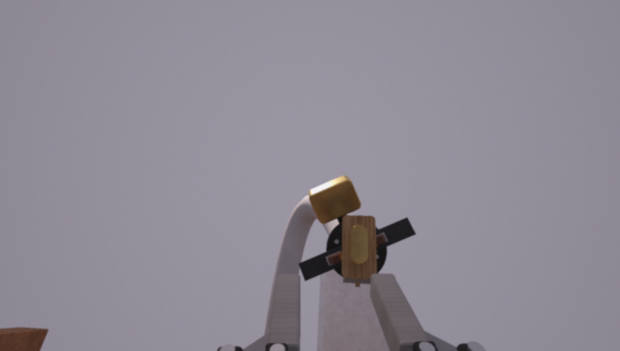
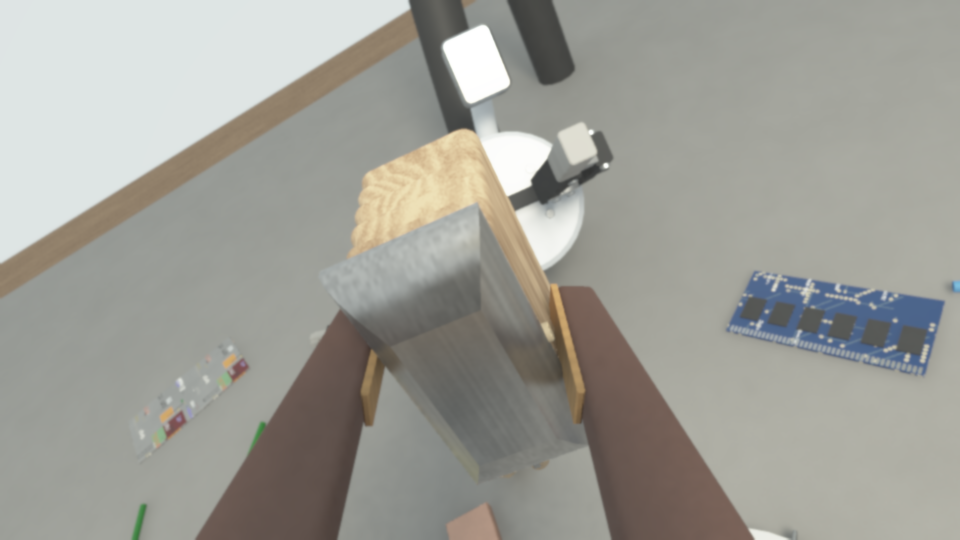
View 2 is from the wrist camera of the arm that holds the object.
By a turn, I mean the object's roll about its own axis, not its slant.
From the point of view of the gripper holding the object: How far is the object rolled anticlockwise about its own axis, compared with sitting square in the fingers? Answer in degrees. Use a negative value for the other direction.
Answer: 24.4

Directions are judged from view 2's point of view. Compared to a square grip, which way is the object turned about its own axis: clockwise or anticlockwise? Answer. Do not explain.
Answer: anticlockwise

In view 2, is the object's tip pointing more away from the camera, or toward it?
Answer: away
